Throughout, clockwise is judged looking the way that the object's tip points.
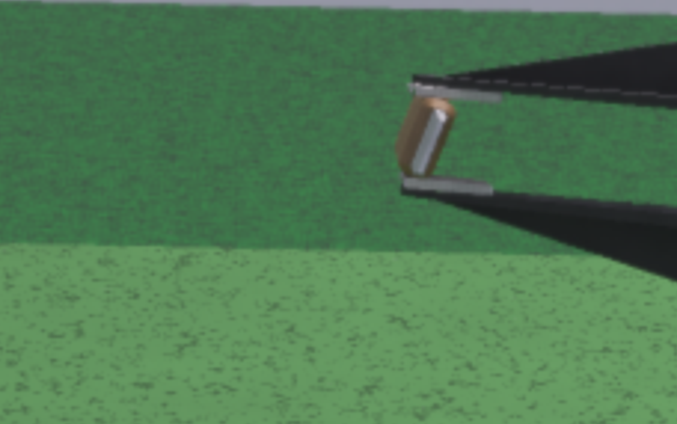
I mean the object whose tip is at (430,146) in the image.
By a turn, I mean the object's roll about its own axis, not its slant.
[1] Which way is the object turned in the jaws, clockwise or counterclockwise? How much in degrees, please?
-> 16.3° counterclockwise
